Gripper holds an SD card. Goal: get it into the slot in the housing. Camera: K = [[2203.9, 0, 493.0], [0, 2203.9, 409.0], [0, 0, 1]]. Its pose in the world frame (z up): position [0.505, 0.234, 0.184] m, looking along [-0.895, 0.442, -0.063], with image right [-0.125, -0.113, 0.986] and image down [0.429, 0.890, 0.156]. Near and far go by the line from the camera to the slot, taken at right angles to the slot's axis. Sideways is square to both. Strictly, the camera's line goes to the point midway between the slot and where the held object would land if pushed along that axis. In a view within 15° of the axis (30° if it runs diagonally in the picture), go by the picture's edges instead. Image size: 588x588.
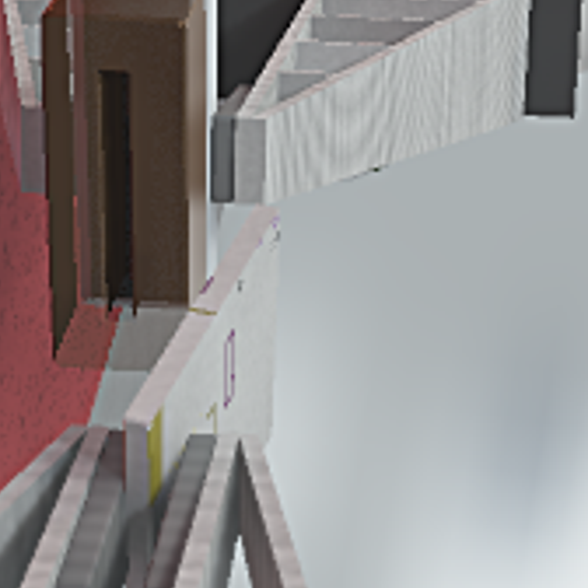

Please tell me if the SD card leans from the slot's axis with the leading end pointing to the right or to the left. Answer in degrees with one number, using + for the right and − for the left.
+8
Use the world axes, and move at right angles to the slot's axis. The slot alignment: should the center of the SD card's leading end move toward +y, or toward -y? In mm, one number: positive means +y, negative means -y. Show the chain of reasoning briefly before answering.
Move to the right ≈ -16.0 mm, along [-0.11, 0.25, 0.96]
Move further from the camera ≈ -0.5 mm, along [0.03, 0.97, -0.25]
y: -16.0 × 0.25 + -0.5 × 0.97 = -4.5 mm
Answer: -4.5
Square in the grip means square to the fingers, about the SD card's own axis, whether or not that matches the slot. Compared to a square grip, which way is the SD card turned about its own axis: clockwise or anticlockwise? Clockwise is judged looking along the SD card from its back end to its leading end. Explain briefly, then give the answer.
Across its leading end, its midline runs from x=253, y=319 to x=276, y=324
Square in the fingers, that would run from x=253, y=320 to x=276, y=323
So it's rolled about 2° clockwise
Answer: clockwise
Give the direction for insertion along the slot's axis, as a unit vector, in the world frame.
[-0.99, 0.00, -0.12]
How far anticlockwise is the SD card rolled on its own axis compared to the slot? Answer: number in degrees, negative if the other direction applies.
-3
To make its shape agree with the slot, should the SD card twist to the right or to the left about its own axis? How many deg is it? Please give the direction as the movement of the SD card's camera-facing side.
left, 3°
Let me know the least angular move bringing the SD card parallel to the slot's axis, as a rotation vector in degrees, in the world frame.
[1, -11, -10]
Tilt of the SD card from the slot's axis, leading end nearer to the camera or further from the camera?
nearer
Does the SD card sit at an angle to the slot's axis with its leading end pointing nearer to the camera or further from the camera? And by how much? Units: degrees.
nearer, 13°
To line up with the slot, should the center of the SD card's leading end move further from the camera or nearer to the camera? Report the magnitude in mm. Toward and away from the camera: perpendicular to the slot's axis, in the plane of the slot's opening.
nearer, 0.5 mm
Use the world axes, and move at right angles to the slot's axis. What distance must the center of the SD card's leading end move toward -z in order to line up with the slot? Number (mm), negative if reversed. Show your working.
Move to the right ≈ -16.0 mm, along [-0.11, 0.25, 0.96]
Move further from the camera ≈ -0.5 mm, along [0.03, 0.97, -0.25]
z: -16.0 × 0.96 + -0.5 × -0.25 = -15.2 mm
Answer: +15.2
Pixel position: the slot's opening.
x=116, y=200
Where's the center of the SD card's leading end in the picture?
x=265, y=321
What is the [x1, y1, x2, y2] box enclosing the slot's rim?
[99, 72, 132, 322]
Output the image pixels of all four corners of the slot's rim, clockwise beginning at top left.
x=99, y=72, x=127, y=74, x=132, y=322, x=106, y=321
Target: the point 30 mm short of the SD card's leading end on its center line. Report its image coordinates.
x=146, y=530
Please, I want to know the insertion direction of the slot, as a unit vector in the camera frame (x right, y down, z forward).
[0.01, -0.44, 0.90]
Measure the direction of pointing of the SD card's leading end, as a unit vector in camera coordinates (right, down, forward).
[0.22, -0.57, 0.79]
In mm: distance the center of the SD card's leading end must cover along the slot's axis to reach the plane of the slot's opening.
13.5 mm
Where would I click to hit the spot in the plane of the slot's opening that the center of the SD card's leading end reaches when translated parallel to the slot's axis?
x=279, y=262
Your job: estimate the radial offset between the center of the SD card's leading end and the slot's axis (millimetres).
16.0 mm
